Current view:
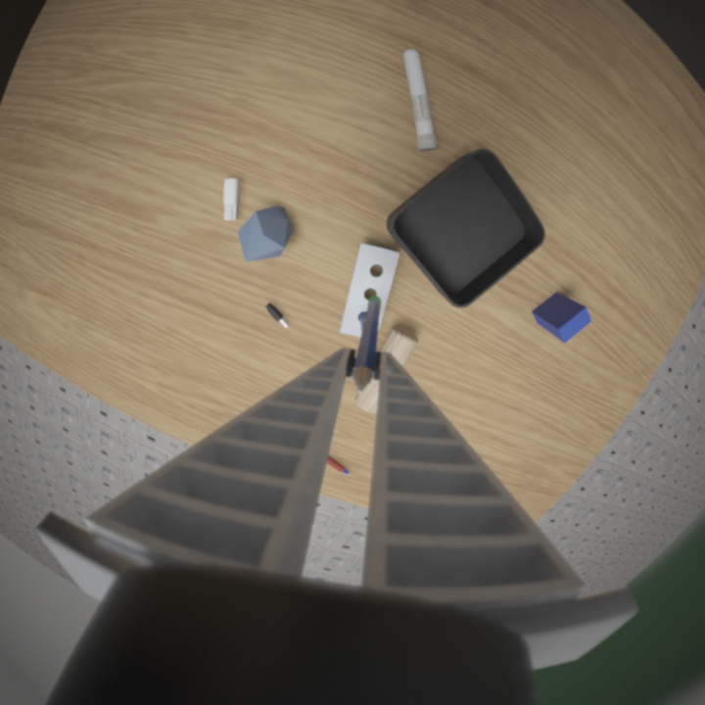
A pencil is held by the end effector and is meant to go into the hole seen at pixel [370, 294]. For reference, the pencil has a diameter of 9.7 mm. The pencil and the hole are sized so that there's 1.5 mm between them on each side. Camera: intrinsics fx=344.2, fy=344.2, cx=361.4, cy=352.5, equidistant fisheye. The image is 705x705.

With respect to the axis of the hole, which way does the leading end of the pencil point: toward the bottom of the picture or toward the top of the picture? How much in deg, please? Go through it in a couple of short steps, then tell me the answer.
Leading end at (374, 301)
50 mm back along its center line: (371, 321)
If it were straight, that would be at (380, 322)
The difference has a component of 1.5 px toward the top of the picture
At about 1.59 px/mm, that's 1.5 / 1.59 = 0.9 mm
Its back end leans asin(0.9 / 50) = 1° that way, so its leading end points toward the bottom of the picture
Answer: down, 1 degree
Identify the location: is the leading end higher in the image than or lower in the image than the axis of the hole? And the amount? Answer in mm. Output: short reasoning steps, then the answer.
Leading end at (374, 301), hole at (370, 294)
Gap along the axis ≈ 67.3 mm
Pushed straight in, it lands at (369, 282)
Its miss has a component of 11.7 px toward the top of the picture
Scale that way ≈ 1.05 px/mm
Offset = 11.7 / 1.05 = 11.1 mm
Answer: higher, 11.1 mm
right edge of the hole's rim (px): (377, 294)
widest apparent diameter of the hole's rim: 14 px
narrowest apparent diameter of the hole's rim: 13 px
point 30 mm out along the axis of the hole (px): (372, 302)
